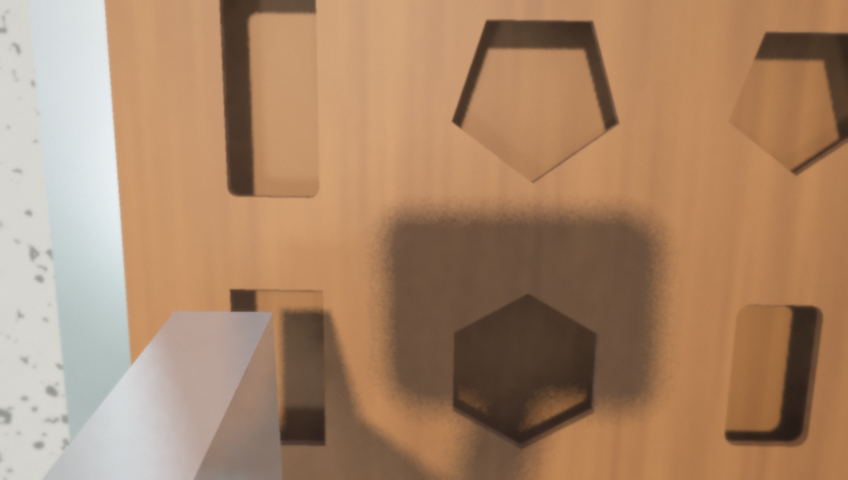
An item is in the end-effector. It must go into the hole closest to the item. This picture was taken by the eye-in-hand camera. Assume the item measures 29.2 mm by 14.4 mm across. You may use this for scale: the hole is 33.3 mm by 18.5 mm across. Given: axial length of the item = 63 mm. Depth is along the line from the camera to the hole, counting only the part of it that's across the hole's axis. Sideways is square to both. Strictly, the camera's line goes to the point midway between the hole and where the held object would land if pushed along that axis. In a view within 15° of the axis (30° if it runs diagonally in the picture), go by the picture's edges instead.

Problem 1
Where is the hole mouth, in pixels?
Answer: (278, 369)
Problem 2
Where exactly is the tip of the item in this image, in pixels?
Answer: (231, 397)
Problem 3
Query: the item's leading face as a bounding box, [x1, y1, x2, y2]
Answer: [175, 310, 282, 478]
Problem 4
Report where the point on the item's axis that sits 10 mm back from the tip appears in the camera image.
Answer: (213, 435)
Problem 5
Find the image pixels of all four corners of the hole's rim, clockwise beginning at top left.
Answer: (229, 289), (323, 290), (325, 446), (236, 444)
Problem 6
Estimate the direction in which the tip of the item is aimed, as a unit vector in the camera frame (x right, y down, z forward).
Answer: [0.00, -0.32, 0.95]
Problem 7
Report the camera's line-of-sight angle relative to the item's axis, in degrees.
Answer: 34
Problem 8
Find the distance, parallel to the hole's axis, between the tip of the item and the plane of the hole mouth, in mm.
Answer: 33.5 mm
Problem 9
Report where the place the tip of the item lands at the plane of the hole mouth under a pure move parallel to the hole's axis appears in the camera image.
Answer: (277, 329)
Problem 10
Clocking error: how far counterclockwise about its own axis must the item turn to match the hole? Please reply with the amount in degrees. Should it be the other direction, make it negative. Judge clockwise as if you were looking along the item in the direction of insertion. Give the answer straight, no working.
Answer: 0
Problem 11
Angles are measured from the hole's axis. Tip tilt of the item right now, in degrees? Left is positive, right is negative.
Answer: +5°
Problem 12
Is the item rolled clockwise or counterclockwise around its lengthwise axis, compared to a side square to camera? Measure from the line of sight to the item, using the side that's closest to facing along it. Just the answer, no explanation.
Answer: counterclockwise
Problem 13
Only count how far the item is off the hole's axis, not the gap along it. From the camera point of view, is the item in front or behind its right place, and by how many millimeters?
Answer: In front, 7.2 mm
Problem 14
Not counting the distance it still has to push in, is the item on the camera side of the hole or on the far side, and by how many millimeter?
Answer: On the camera side, 7.2 mm.
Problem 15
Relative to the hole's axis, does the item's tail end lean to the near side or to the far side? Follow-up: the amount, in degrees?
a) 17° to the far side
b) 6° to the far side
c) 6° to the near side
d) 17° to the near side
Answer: b
